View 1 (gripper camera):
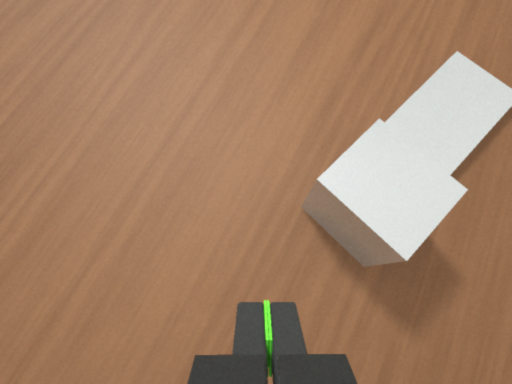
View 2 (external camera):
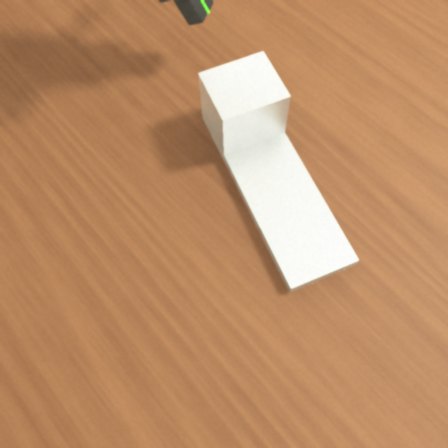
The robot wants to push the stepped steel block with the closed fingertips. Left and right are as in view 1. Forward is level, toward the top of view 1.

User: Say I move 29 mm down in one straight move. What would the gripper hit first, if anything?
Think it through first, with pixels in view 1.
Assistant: Path of the gripper's tip: [266, 316] to [264, 309]
Height above the table: 47 mm to 18 mm
Nothing is in the way.
Answer: Nothing
